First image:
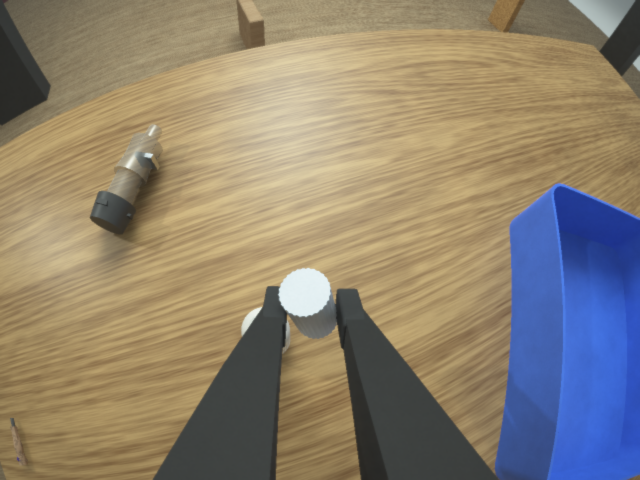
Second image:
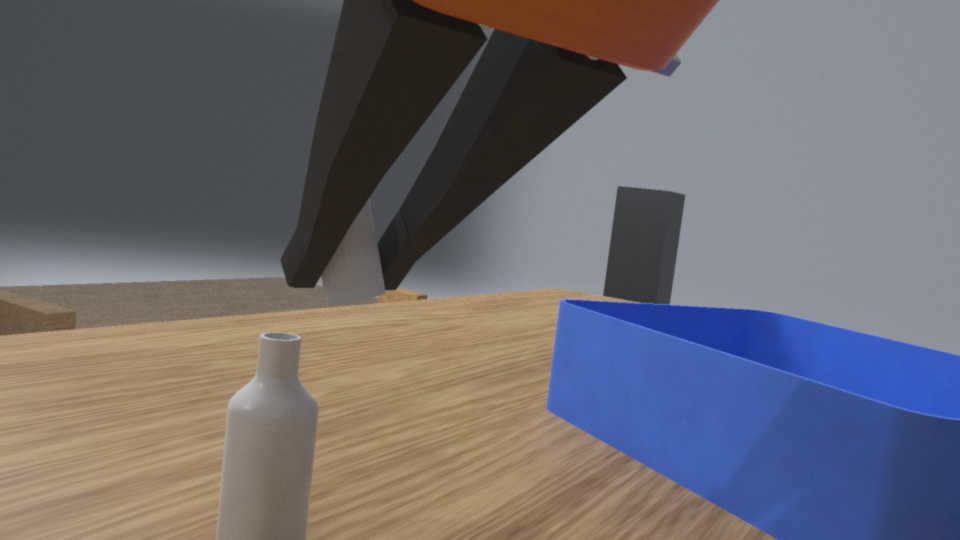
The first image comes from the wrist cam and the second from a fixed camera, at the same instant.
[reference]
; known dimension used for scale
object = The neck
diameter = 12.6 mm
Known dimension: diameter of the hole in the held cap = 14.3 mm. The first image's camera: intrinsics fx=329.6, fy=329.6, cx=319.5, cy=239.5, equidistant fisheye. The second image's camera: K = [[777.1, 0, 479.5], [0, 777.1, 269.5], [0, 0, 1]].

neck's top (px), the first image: (261, 325)
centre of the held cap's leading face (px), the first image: (316, 318)
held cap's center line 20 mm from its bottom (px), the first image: (309, 303)
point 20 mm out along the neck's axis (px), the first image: (257, 319)
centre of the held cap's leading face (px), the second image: (356, 298)
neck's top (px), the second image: (280, 336)
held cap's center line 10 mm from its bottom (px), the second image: (350, 268)
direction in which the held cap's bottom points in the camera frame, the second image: [0.16, 0.98, 0.08]
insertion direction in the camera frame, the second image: [-0.12, 0.99, 0.09]
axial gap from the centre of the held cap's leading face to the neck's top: 12.0 mm
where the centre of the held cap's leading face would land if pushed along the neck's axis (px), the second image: (352, 333)
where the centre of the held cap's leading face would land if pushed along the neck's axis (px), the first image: (314, 322)
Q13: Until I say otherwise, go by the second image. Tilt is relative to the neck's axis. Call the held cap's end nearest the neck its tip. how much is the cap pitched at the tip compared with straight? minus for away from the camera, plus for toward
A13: +3.3°
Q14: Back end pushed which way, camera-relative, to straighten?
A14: Toward the camera.
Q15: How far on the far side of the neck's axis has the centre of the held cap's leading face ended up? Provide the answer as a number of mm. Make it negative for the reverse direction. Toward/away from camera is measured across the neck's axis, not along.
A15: 14.0
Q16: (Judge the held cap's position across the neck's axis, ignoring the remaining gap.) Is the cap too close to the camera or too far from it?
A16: Too far
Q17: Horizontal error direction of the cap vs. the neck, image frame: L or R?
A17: R
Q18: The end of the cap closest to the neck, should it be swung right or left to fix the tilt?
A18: It should be swung left.
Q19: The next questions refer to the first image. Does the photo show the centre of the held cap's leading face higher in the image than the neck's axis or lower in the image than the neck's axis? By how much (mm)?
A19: 2.5 mm higher
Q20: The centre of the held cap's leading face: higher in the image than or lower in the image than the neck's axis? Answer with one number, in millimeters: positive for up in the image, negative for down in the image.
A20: 2.5
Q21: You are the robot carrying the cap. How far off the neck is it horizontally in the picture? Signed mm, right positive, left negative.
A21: +26.2 mm
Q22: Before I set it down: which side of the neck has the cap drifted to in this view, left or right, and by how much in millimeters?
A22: Right, 26.2 millimeters
